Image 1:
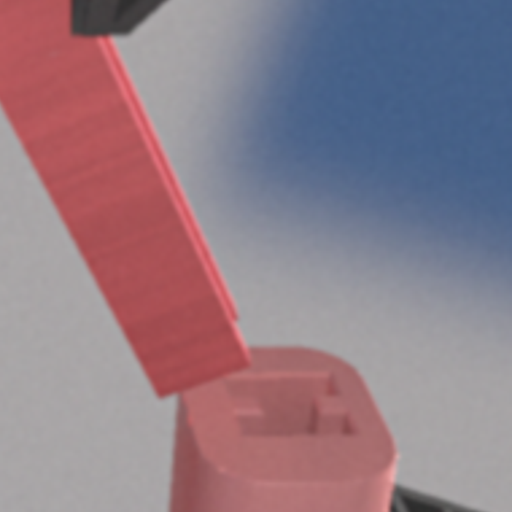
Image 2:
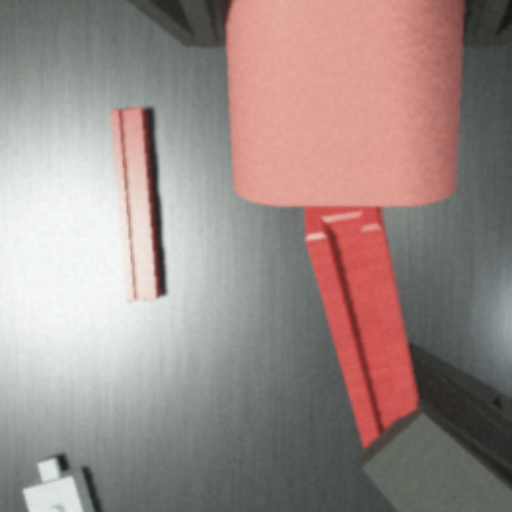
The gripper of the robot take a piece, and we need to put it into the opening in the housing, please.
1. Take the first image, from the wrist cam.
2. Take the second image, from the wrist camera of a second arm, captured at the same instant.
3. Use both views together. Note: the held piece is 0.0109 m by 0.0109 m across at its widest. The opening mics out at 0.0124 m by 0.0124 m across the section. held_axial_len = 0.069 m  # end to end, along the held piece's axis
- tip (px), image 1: (198, 354)
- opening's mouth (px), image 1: (289, 402)
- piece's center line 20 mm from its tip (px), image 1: (134, 225)
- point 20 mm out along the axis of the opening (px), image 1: (307, 249)
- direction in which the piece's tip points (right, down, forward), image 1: [0.41, 0.70, 0.58]
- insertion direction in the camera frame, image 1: [-0.01, 0.88, 0.47]
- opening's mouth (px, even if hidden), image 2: (335, 181)
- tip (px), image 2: (340, 204)
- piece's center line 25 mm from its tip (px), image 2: (365, 312)
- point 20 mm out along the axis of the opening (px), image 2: (335, 318)
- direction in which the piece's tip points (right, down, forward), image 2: [-0.16, -0.66, -0.74]
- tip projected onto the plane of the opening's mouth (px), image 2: (340, 156)
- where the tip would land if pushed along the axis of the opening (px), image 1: (194, 407)
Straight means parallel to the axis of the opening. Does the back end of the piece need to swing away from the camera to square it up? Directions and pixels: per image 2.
No
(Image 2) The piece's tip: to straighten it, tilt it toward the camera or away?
Away, by 25.5°.
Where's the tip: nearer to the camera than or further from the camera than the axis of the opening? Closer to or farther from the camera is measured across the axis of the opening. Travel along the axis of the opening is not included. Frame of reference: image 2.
further
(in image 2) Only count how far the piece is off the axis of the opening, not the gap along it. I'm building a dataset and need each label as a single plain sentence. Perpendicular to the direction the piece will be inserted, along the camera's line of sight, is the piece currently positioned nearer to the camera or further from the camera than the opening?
It is positioned further from the camera.
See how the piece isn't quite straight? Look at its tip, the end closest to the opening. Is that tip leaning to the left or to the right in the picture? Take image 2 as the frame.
Left
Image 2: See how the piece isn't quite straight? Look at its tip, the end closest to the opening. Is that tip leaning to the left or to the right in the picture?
Left
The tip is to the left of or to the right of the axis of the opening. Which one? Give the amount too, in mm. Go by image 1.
left, 10.7 mm
